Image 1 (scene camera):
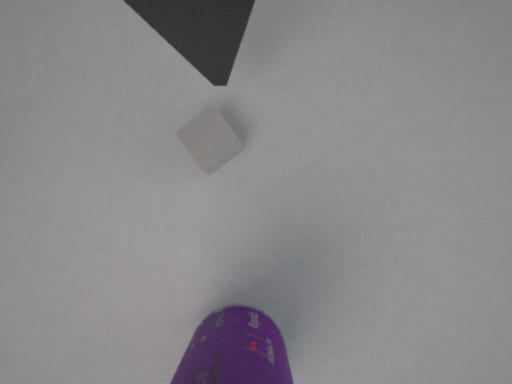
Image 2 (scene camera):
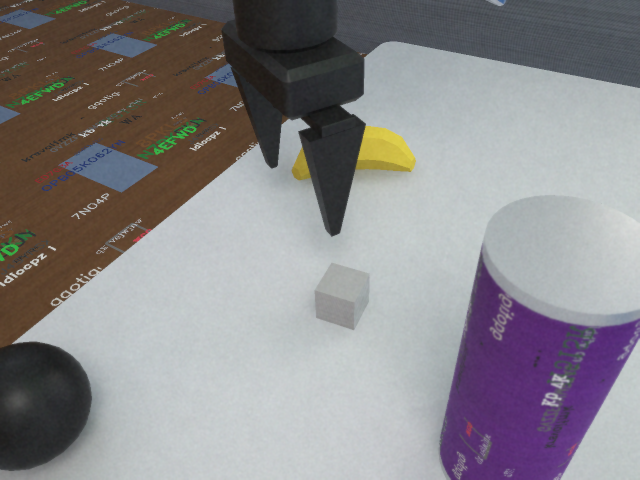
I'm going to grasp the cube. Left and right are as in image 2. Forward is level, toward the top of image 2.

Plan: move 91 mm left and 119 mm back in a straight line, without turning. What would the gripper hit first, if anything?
Nothing
